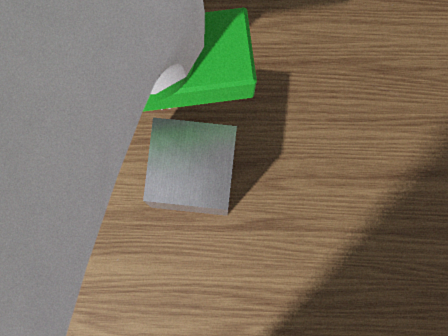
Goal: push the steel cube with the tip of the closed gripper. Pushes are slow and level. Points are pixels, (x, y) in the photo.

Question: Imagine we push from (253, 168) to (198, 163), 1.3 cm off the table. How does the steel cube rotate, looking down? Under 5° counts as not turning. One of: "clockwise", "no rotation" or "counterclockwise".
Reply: counterclockwise
